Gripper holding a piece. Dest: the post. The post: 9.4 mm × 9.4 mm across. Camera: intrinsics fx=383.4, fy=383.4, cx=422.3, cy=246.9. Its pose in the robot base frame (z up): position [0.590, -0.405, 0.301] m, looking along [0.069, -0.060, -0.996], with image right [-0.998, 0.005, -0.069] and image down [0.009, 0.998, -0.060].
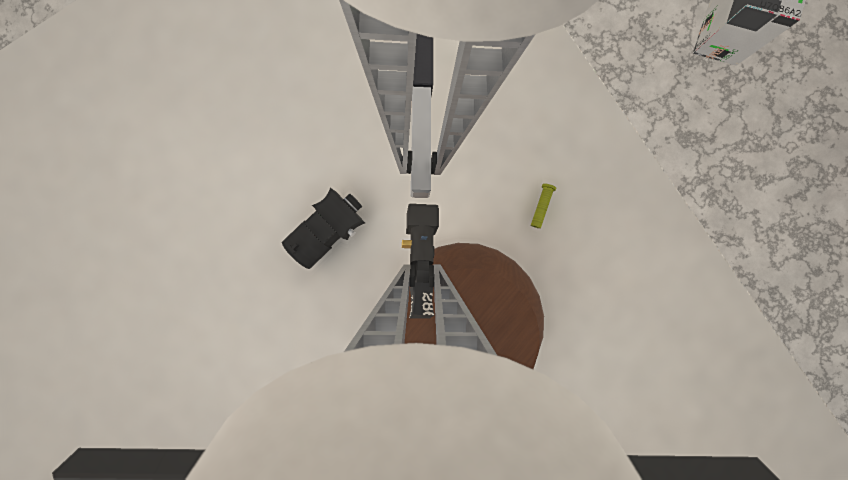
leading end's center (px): (422, 209)
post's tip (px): (420, 195)
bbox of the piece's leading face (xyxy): [406, 203, 439, 215]
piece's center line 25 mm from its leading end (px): (421, 259)
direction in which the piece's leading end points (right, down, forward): [0.01, -0.96, 0.27]
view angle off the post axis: 69°
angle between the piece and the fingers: 56°
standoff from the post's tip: 7.6 mm
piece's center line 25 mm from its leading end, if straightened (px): (421, 260)
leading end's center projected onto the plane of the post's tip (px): (422, 194)
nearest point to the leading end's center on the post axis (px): (420, 210)
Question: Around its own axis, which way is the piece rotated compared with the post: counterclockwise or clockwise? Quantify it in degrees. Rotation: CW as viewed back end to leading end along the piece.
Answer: 2° clockwise
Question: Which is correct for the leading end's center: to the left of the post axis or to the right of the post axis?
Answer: right
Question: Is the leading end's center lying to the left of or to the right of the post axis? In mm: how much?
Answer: 0.9 mm right
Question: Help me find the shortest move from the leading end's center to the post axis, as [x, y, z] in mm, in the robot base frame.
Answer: [1.0, 0.2, -0.9]
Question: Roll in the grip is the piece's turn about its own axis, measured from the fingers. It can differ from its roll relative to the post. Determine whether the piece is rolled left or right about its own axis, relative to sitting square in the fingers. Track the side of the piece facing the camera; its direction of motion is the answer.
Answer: right
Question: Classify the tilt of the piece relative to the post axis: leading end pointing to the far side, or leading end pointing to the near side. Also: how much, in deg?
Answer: 3° to the far side
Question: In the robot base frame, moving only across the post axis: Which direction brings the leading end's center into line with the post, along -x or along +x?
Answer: +x
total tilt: 3°
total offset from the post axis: 1.4 mm
